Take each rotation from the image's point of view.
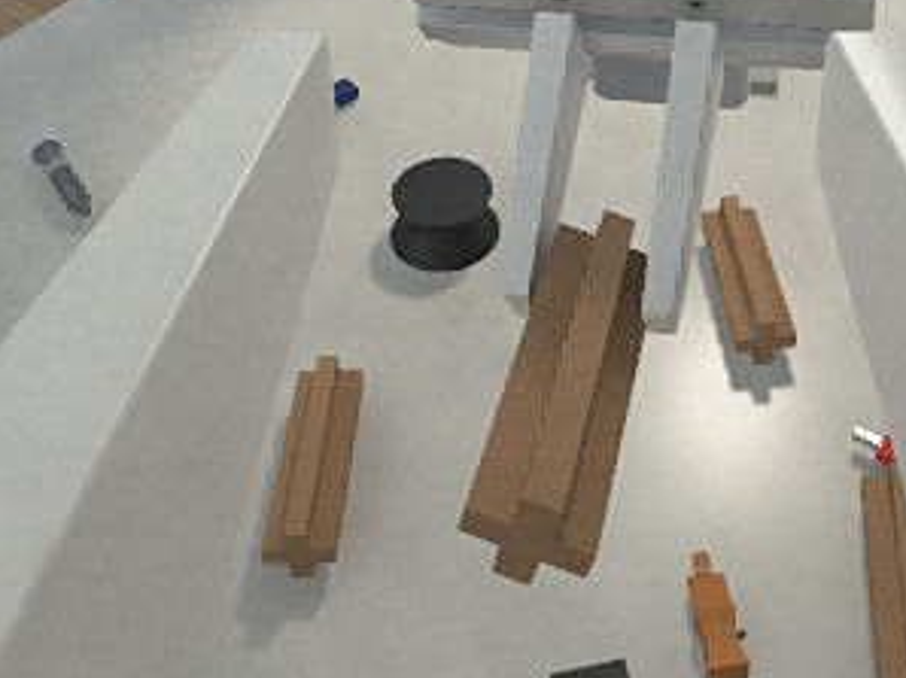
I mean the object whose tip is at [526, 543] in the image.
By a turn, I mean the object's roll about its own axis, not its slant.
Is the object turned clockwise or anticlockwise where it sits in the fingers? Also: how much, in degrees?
19° clockwise
